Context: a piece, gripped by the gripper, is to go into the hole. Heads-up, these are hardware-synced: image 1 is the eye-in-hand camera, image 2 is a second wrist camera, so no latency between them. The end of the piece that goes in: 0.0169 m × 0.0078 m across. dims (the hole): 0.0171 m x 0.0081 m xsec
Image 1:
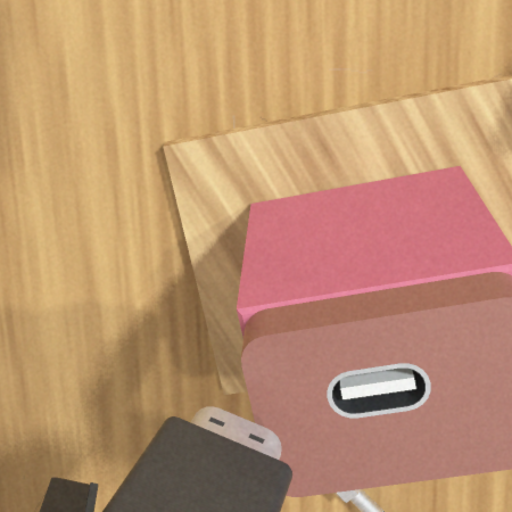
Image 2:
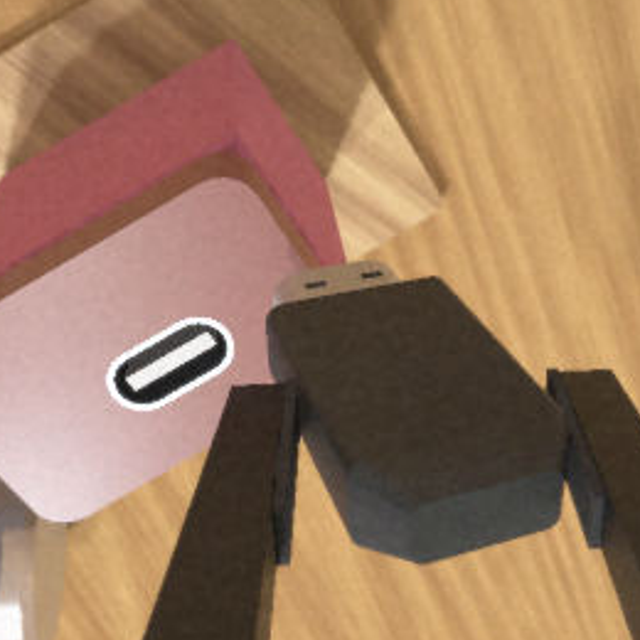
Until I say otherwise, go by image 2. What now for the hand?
Tilt the piece's back end 12 degrees to the left, pivoting on its tip. Roll it 28 degrees anticlockwise, as seen from its back end. Shift the piece 22 mm to the left and 14 mm further from the camera. Then slide it straight in.
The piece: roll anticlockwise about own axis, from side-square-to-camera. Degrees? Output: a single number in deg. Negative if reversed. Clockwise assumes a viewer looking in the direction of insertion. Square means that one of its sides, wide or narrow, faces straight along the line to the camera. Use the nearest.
-28
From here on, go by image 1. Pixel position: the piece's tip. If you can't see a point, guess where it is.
(237, 435)
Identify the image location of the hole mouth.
(378, 390)
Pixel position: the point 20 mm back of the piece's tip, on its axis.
(205, 497)
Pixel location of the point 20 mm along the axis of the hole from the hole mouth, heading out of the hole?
(390, 456)
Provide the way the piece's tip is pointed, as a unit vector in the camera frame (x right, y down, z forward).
[0.27, -0.20, 0.94]
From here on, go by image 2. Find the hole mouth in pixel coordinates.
(170, 364)
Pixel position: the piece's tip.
(334, 291)
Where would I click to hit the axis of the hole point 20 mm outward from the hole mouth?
(162, 446)
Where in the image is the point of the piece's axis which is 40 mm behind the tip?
(455, 468)
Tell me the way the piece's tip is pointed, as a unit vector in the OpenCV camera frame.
[-0.37, -0.40, 0.84]
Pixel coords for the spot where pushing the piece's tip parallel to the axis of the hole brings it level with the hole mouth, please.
(329, 268)
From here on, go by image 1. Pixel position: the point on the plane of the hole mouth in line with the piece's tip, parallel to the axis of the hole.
(239, 413)
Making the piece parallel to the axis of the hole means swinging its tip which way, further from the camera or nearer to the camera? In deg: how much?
nearer, 5 degrees
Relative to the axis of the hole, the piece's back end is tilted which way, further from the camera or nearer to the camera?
nearer
